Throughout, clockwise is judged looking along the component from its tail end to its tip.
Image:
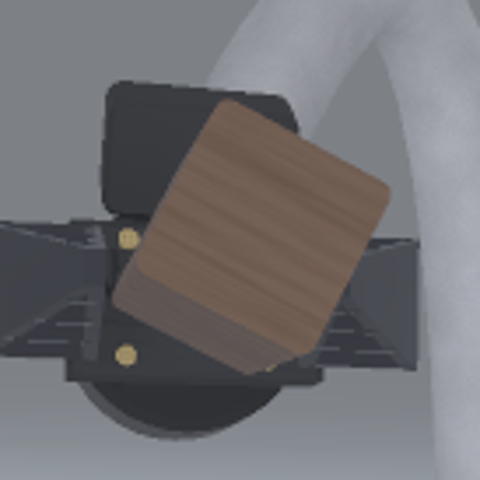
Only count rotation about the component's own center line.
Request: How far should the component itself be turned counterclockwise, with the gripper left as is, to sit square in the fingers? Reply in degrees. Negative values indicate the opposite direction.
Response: -26
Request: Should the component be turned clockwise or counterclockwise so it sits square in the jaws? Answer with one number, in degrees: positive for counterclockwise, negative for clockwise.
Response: -26
